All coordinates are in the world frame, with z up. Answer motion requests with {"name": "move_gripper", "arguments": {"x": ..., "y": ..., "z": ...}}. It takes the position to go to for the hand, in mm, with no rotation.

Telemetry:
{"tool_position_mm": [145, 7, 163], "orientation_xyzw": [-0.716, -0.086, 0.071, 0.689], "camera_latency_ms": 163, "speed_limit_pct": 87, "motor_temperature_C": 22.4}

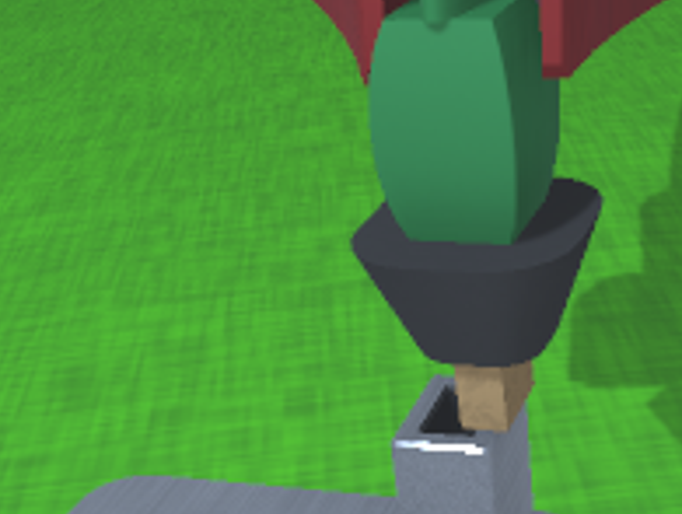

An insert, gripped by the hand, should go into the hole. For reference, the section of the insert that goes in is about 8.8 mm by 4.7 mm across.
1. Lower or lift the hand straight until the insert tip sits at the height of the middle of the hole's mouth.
{"name": "move_gripper", "arguments": {"x": 145, "y": 7, "z": 163}}
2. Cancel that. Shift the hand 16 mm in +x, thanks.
{"name": "move_gripper", "arguments": {"x": 161, "y": 7, "z": 163}}
